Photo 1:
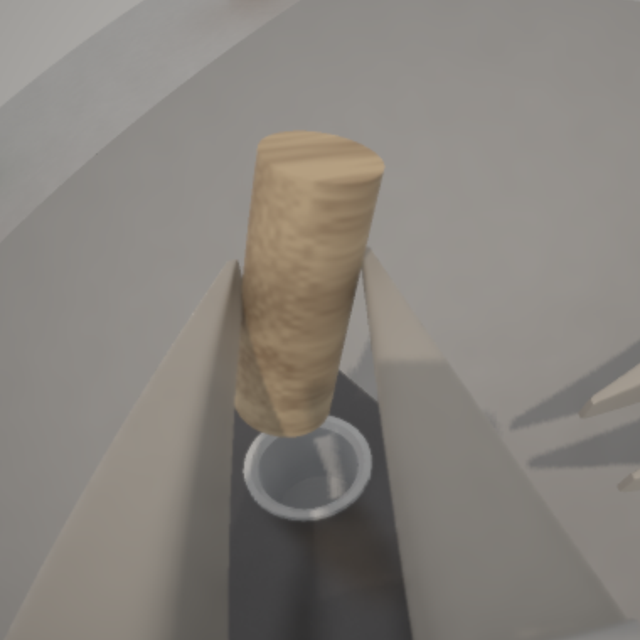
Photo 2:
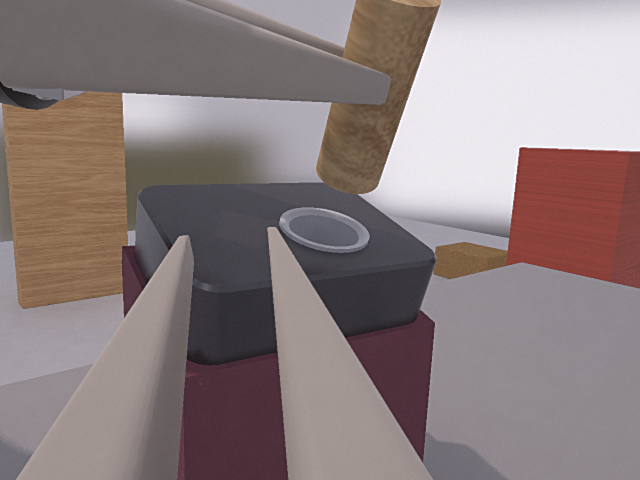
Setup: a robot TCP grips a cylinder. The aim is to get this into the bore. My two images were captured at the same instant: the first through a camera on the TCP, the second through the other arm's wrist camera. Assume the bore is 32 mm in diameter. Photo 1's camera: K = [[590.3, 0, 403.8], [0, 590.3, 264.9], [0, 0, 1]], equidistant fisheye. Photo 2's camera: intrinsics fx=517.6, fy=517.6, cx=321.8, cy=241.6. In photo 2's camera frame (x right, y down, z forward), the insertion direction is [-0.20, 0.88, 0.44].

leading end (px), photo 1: (282, 400)
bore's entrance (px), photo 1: (306, 462)
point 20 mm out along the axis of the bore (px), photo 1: (296, 422)
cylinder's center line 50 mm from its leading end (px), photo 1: (304, 253)
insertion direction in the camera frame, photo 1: [0.03, 0.81, 0.58]
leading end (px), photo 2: (347, 173)
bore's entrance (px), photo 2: (325, 226)
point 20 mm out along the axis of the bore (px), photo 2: (334, 185)
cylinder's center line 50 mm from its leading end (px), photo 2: (380, 62)
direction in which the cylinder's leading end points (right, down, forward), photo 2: [-0.20, 0.73, 0.66]
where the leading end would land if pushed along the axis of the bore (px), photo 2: (335, 225)
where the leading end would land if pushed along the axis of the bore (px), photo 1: (295, 451)

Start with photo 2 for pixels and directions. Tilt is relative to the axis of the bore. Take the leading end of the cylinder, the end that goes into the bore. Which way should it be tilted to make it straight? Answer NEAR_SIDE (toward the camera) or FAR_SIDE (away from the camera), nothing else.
NEAR_SIDE

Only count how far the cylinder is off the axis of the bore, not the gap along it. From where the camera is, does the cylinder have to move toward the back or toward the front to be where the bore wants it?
front

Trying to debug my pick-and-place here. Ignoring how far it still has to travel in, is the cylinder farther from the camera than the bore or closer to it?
Farther

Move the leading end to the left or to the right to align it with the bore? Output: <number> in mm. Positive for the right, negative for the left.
-4.5

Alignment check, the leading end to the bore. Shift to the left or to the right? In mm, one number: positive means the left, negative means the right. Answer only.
4.5

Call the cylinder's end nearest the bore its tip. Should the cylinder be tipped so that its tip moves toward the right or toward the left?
Its tip should move toward the right.

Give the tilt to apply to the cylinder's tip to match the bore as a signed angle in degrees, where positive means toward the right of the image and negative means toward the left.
+2°
